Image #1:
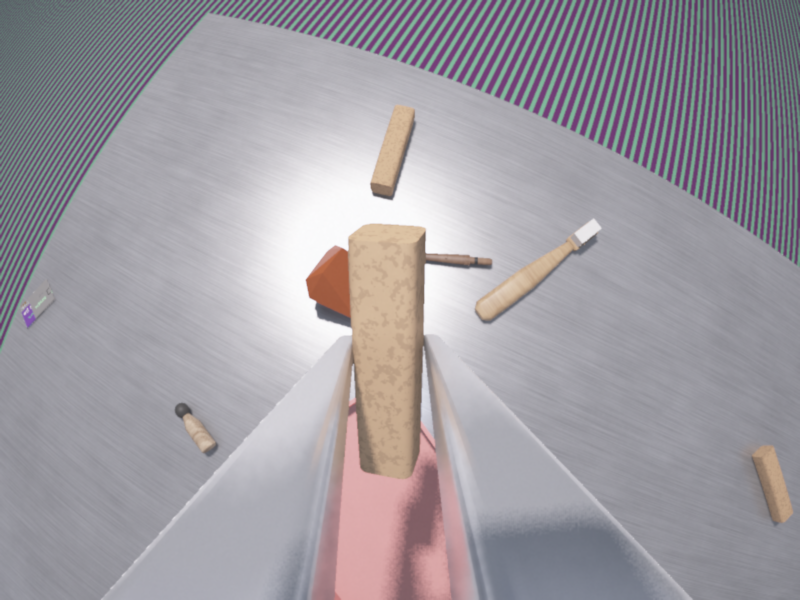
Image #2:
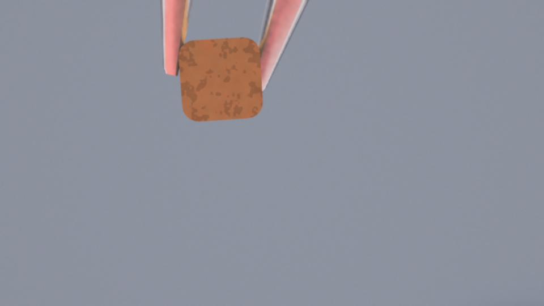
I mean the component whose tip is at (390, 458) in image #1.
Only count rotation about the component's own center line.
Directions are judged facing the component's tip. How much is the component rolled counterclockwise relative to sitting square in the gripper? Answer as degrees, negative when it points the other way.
16
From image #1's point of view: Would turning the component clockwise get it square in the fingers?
No
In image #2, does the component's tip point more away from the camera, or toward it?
Toward
